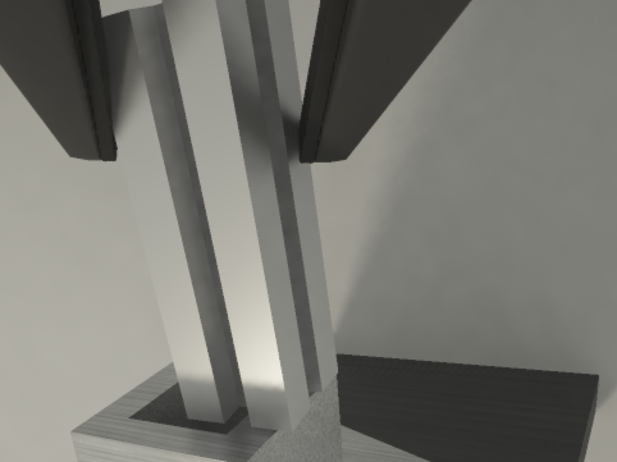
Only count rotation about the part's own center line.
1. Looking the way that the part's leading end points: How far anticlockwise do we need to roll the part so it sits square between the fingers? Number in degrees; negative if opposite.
31
